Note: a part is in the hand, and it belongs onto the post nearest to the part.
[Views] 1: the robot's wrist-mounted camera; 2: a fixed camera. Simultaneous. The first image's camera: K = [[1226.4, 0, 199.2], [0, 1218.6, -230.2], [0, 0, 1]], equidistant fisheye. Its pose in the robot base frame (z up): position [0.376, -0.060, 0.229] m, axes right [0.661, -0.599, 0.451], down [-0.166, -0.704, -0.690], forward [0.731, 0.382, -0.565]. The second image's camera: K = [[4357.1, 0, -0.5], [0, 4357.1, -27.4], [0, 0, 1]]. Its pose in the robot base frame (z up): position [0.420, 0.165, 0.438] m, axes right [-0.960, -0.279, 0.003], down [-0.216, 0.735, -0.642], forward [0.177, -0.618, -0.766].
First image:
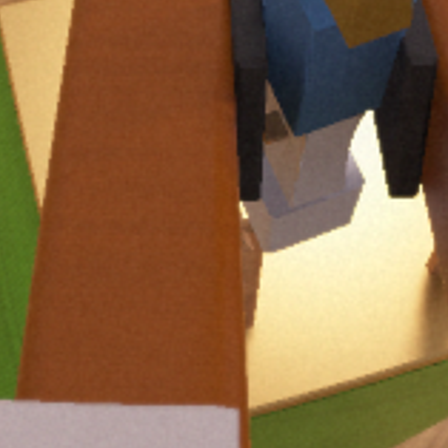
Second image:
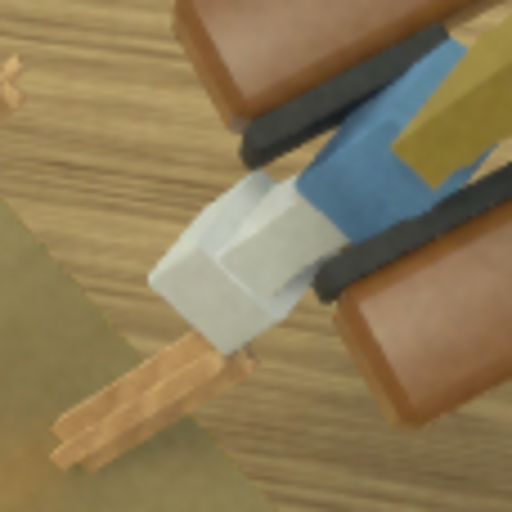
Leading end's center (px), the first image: (290, 200)
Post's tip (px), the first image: (238, 225)
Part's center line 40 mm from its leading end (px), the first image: (331, 2)
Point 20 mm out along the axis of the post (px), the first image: (244, 146)
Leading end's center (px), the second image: (216, 281)
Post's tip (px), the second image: (237, 342)
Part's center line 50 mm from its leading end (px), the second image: (484, 92)
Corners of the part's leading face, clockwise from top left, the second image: (207, 204), (289, 281), (226, 359), (143, 281)
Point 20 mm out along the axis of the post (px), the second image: (335, 280)
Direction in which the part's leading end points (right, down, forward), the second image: [-0.36, 0.35, 0.87]
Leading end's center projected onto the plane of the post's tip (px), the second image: (197, 294)
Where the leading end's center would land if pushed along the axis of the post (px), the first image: (288, 214)

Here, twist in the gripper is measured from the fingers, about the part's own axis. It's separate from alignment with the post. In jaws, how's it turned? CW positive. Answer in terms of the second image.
-21°

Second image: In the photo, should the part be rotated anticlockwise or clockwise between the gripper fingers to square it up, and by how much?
It should be rotated 21° clockwise between the fingers.

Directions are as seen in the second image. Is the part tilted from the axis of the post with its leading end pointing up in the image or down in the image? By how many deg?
Down, 1°

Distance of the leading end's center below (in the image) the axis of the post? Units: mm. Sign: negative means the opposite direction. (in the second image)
-3.9

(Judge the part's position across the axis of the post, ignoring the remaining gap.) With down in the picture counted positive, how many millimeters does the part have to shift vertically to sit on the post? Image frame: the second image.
3.9 mm
